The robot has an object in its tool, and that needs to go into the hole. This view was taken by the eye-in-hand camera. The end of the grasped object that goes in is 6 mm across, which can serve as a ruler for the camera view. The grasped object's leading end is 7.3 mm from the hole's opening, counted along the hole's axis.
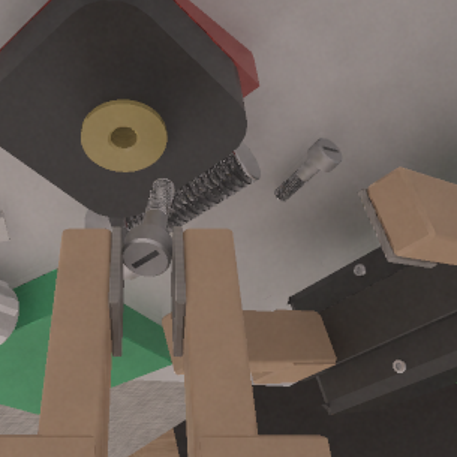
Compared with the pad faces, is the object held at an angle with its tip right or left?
Right
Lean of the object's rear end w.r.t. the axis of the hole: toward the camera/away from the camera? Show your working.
If it were straight, the object would be seen about 43° from end-on
It's seen about 36° from end-on
Its rear end leans 43 - 36 = 7° toward the camera, so its tip points away from the camera
Answer: Toward
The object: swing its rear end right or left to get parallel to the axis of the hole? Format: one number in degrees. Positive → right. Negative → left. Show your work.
Tip at (163, 187)
20 mm back along its center line: (151, 235)
If it were straight, that would be at (165, 244)
The difference has a component of 14.1 px left
At about 4.24 px/mm, that's 14.1 / 4.24 = 3.3 mm
Its rear end leans asin(3.3 / 20) = 9° that way, so its tip points right
Answer: 9
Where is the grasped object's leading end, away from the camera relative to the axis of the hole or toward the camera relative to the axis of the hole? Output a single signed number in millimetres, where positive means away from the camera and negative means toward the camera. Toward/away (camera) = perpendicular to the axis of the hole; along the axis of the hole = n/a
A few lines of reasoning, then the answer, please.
Tip at (163, 187), hole at (123, 139)
Gap along the axis ≈ 7.3 mm
Pushed straight in, it lands at (163, 168)
Its miss has a component of 28.7 px away from the camera
Scale that way ≈ 2.97 px/mm
Offset = 28.7 / 2.97 = 9.7 mm
Answer: 9.7
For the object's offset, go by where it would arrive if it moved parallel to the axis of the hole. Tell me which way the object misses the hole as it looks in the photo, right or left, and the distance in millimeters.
Right, 10.3 millimeters
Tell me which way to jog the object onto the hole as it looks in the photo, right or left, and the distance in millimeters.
Left, 10.3 millimeters
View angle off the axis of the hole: 39°
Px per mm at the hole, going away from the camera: 3.1
